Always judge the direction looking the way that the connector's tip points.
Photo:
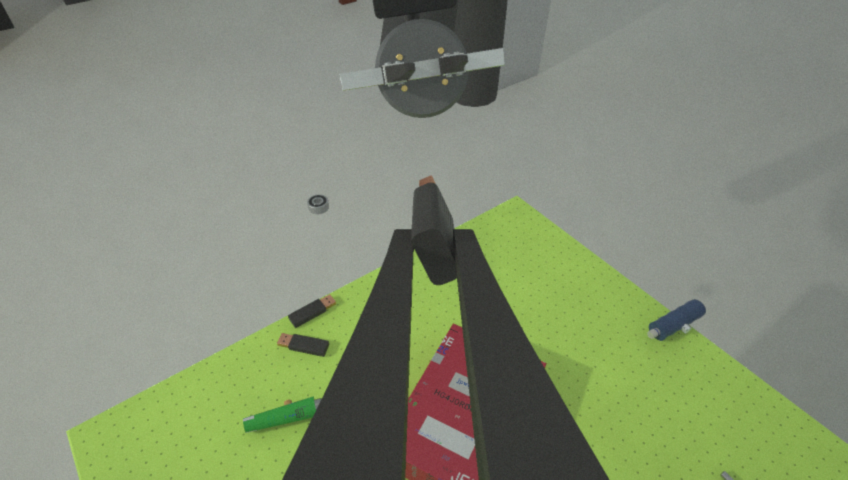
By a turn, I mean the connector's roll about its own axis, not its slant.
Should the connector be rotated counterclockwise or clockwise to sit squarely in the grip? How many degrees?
24° clockwise
